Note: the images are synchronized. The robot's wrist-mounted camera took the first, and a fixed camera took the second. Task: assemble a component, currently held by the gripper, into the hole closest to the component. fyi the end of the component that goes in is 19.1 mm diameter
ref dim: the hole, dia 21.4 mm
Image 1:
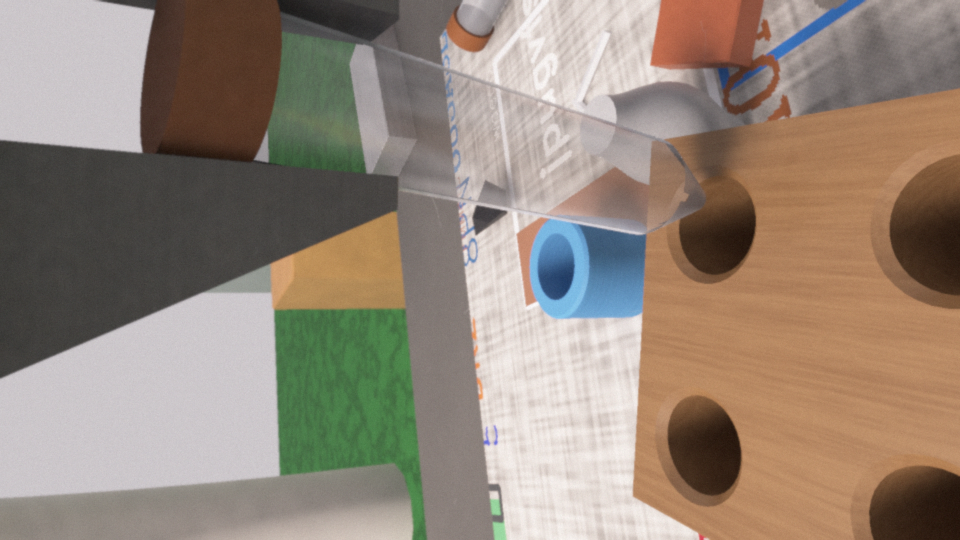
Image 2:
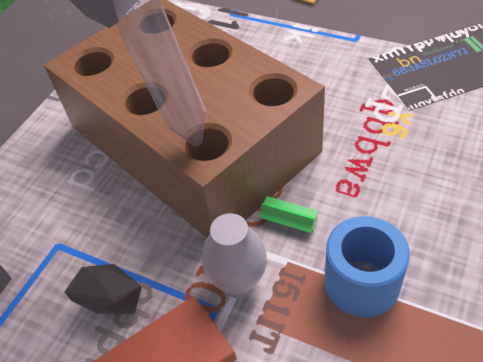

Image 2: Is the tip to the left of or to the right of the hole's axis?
left
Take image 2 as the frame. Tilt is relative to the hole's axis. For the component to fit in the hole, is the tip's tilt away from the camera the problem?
No
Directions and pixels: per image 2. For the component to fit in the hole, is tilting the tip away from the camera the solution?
Yes
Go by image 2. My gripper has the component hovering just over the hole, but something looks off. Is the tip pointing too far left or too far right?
Too far right.
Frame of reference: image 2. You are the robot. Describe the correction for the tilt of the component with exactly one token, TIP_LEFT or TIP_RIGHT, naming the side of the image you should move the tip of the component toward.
TIP_LEFT
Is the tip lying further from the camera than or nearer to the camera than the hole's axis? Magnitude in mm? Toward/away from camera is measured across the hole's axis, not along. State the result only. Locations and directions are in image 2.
3.1 mm nearer
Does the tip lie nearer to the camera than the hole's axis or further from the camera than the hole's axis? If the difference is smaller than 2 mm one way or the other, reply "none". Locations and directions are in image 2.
nearer
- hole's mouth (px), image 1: (708, 225)
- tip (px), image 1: (696, 199)
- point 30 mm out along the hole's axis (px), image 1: (594, 217)
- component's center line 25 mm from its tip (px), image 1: (617, 179)
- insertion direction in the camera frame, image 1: [0.89, 0.02, 0.45]
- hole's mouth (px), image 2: (206, 141)
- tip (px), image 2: (197, 142)
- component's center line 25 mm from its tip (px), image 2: (179, 103)
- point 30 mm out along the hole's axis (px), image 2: (196, 95)
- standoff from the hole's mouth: 3.7 mm
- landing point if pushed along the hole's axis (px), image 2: (198, 147)
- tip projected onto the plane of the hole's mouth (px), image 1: (709, 200)
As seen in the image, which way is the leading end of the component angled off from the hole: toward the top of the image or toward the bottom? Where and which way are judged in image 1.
bottom
